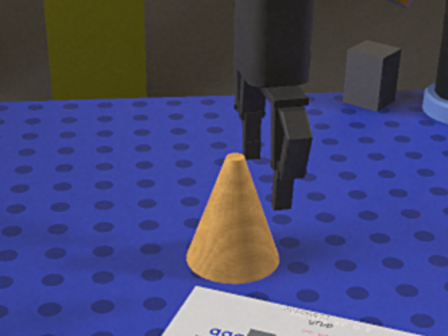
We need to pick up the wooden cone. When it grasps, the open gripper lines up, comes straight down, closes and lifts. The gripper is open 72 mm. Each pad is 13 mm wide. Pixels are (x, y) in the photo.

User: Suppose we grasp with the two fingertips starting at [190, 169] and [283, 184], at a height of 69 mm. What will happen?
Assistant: It's held firmly, and lifts cleanly.
